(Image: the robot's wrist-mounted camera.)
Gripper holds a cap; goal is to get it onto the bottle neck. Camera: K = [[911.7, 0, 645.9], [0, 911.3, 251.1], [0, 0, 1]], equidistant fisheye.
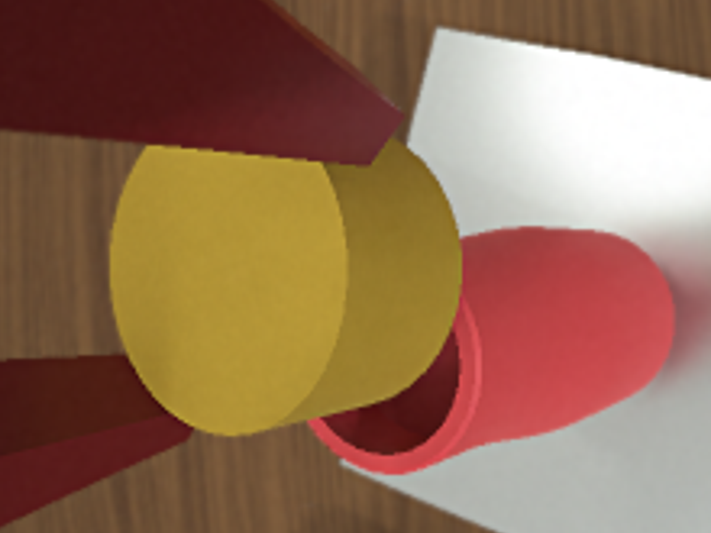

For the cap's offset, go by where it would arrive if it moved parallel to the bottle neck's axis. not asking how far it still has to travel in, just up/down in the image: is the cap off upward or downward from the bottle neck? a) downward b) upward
b

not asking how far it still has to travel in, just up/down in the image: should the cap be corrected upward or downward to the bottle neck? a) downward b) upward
a

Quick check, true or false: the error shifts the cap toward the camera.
False

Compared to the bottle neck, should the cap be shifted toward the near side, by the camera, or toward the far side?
Toward the near side, 1 mm.

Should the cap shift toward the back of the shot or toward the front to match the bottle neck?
Toward the front
